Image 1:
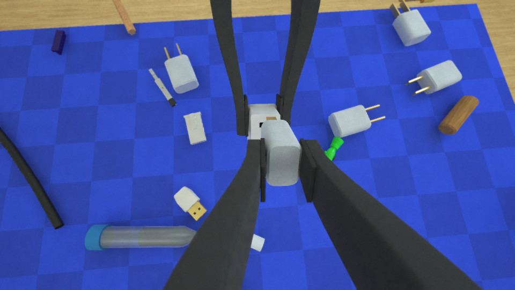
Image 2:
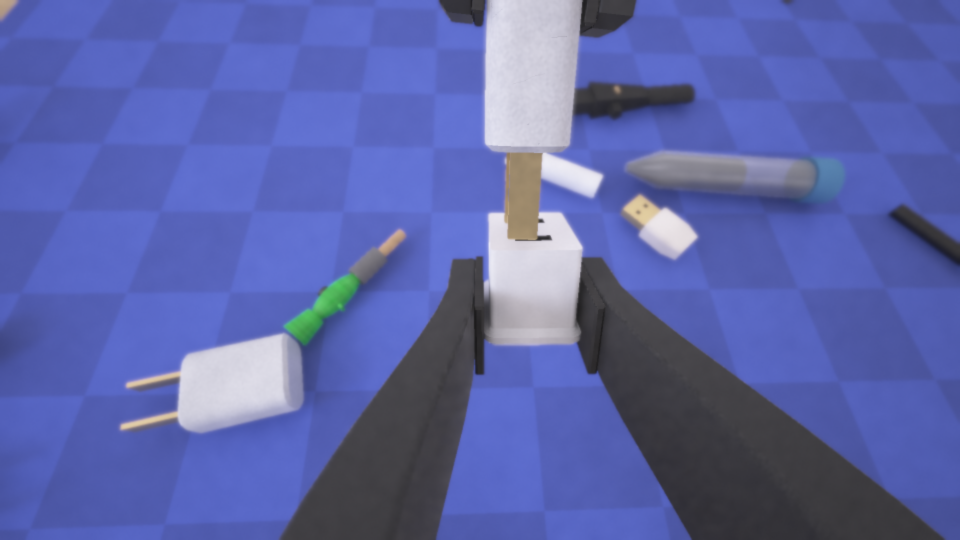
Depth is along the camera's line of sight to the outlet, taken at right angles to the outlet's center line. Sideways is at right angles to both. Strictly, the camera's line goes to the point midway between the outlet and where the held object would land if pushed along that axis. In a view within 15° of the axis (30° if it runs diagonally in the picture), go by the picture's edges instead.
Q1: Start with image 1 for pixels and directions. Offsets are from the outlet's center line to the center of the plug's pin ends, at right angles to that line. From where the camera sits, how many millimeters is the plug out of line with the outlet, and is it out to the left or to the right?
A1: 4.9 mm, to the right

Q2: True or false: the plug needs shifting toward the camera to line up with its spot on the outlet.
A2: False

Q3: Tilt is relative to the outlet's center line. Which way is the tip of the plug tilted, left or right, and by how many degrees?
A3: Right, 2 degrees

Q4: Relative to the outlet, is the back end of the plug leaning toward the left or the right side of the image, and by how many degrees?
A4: Toward the left side, 2 degrees

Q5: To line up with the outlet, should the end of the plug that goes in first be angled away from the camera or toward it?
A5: away
